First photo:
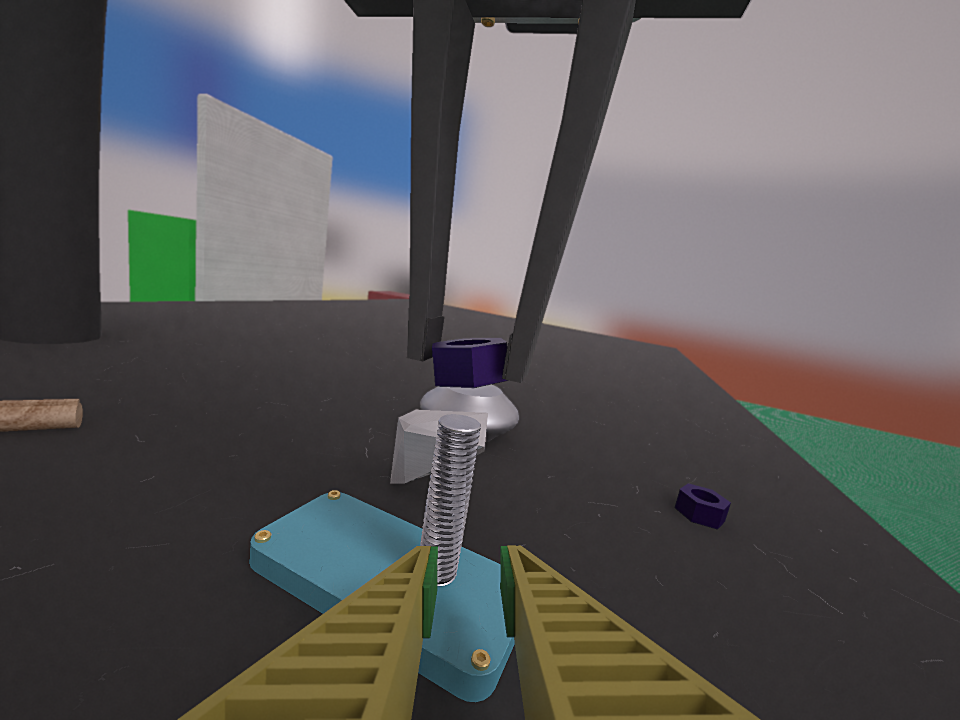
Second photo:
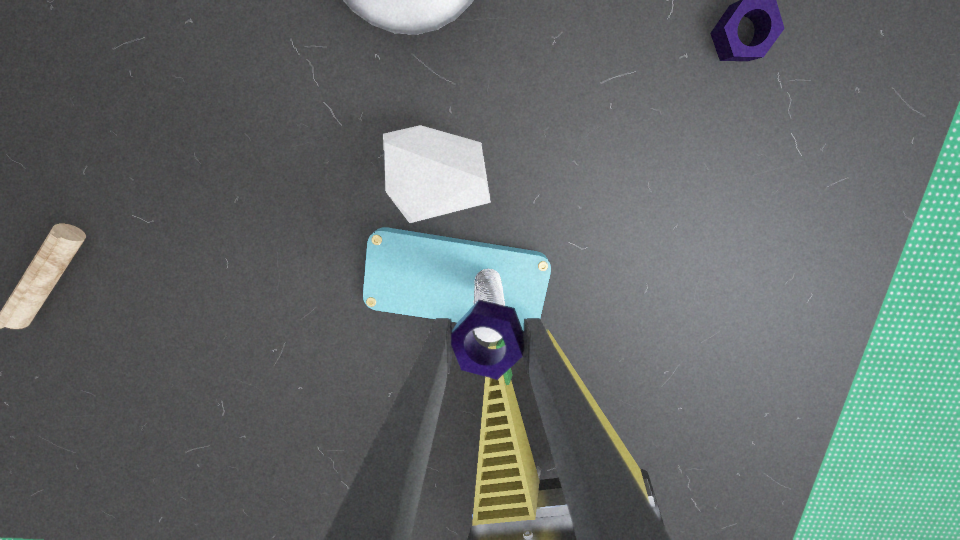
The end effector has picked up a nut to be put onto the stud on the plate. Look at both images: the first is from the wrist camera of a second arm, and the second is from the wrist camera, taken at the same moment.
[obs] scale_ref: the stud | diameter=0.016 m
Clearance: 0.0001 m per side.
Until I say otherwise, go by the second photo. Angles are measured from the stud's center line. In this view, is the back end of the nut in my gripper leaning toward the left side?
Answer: Yes
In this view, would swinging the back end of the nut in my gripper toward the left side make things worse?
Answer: Yes
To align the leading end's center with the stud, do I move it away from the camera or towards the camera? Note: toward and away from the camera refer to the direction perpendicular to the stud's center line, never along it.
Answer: away
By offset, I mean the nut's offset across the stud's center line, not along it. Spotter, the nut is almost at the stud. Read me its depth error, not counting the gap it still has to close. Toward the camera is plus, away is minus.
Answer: +5.3 mm
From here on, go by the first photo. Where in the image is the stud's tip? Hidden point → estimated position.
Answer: (460, 421)
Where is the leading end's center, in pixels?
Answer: (470, 379)
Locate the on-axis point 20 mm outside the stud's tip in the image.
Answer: (468, 367)
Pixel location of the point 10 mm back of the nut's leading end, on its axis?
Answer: (469, 352)
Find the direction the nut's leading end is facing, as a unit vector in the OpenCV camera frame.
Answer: [0.06, 0.99, 0.16]
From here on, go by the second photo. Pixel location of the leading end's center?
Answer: (491, 331)
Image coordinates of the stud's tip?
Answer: (490, 327)
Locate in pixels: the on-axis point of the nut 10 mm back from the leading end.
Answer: (486, 342)
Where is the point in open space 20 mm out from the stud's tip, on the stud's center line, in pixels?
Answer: (491, 348)
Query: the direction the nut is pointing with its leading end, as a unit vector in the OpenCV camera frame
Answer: [0.22, -0.31, 0.93]
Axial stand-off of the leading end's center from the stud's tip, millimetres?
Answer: 14.6 mm
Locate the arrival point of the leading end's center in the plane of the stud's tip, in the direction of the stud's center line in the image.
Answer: (490, 316)
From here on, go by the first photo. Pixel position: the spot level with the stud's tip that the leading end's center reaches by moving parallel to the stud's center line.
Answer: (464, 417)
